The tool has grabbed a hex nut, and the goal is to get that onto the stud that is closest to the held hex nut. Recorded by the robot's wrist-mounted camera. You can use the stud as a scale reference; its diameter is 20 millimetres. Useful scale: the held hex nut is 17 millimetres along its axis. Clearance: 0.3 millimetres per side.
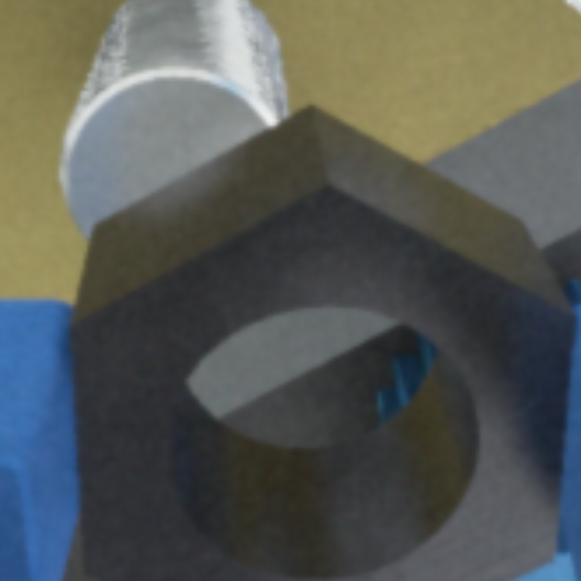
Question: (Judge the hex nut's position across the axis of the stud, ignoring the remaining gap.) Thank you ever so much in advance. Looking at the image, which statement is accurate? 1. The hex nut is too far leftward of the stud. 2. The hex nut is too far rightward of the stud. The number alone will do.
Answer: 2

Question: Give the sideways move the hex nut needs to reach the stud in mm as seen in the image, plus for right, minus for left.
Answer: -10.2 mm

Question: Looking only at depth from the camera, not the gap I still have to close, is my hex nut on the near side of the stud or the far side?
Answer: It's on the far side.

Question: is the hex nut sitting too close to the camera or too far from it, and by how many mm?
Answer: too far from the camera, 8.1 mm

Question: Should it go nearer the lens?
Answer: Yes
